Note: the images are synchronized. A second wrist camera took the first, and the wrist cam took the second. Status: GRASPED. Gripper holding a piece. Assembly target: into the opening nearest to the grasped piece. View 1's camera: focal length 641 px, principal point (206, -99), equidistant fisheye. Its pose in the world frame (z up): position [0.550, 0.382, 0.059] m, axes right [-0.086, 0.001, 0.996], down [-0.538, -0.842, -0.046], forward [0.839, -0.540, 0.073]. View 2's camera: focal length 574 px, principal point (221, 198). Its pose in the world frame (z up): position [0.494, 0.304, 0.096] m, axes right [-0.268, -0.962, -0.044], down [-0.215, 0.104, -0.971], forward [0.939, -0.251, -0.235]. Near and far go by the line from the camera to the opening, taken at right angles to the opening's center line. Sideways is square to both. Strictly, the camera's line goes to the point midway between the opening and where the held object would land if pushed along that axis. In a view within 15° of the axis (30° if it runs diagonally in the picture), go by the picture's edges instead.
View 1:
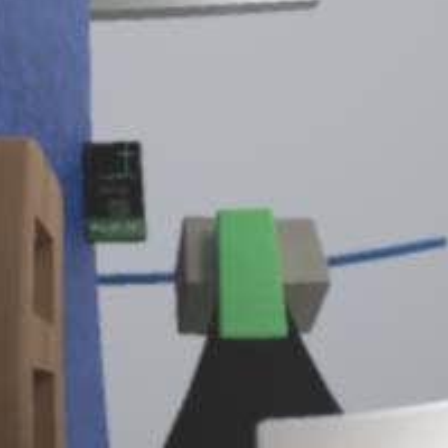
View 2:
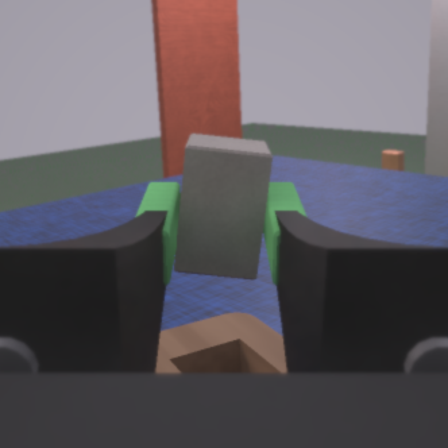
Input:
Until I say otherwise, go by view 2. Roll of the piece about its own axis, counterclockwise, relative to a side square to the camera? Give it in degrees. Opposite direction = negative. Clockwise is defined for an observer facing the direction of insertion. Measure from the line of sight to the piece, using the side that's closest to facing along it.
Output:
1.6

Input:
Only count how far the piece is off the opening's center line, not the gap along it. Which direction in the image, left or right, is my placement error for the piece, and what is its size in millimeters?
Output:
Left, 0.7 mm

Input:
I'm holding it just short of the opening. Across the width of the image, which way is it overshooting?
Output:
To the left.

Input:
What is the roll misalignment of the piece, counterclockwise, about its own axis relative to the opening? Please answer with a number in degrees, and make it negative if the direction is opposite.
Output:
-27.8
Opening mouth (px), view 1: (44, 273)
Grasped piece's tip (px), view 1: (179, 275)
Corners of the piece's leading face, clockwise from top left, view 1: (182, 219), (186, 281), (176, 331), (174, 270)
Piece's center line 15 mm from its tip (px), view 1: (267, 277)
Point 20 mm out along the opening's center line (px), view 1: (159, 271)
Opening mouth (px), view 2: (223, 365)
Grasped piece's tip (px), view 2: (215, 262)
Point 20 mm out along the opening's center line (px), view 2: (219, 274)
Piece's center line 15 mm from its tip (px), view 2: (223, 187)
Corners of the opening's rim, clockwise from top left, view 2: (169, 359), (239, 338), (281, 373), (204, 398)
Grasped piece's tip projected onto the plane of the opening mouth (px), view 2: (220, 370)
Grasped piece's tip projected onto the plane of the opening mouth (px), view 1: (42, 278)
